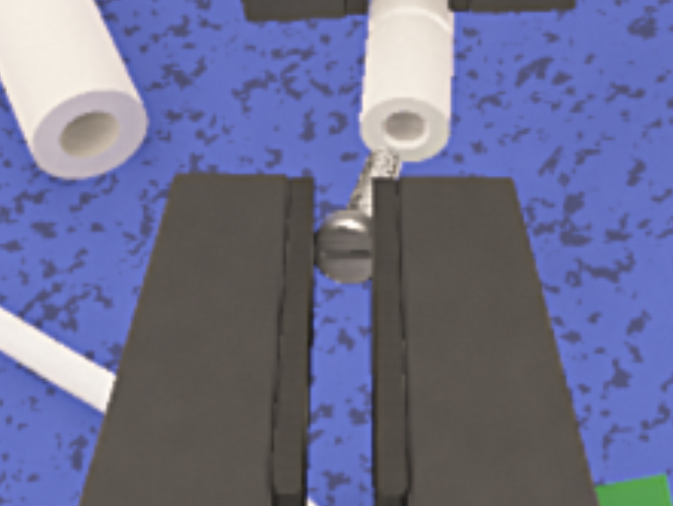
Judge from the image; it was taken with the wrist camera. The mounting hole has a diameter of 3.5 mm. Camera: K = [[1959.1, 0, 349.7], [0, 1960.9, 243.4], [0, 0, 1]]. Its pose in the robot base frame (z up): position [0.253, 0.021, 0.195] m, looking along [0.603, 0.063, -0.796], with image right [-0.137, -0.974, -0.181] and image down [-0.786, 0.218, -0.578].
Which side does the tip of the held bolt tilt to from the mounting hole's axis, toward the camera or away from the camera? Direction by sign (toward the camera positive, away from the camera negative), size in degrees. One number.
-17
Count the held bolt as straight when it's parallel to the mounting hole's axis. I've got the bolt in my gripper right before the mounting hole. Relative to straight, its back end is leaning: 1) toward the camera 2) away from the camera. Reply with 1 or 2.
1
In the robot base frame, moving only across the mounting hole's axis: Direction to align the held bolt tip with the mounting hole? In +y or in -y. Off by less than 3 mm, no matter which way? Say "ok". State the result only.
ok
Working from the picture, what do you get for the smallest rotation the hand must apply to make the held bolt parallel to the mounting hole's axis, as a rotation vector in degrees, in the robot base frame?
[-3, -18, 5]
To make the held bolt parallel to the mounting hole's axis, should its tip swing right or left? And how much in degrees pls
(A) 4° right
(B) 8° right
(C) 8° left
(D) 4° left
C
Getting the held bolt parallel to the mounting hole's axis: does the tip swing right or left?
left
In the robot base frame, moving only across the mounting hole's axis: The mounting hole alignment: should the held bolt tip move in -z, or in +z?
+z
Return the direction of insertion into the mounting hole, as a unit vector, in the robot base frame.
[0.98, -0.17, -0.14]
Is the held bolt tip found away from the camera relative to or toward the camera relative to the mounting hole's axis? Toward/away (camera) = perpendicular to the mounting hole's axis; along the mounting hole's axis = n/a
away
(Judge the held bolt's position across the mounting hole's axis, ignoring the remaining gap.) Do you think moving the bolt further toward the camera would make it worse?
No
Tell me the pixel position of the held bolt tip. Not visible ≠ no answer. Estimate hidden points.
(383, 162)
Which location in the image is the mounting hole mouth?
(404, 130)
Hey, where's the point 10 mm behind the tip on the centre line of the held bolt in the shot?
(361, 218)
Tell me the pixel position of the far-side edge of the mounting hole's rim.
(403, 145)
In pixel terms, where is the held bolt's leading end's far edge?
(382, 178)
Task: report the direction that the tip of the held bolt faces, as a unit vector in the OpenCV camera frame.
[0.19, -0.48, 0.86]
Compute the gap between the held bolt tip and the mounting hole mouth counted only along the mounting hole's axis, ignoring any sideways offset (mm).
2.7
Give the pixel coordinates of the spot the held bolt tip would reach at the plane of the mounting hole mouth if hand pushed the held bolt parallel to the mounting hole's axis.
(385, 140)
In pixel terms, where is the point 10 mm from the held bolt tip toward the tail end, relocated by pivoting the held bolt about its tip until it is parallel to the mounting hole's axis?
(377, 249)
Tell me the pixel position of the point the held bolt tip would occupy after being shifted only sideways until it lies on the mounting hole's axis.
(403, 152)
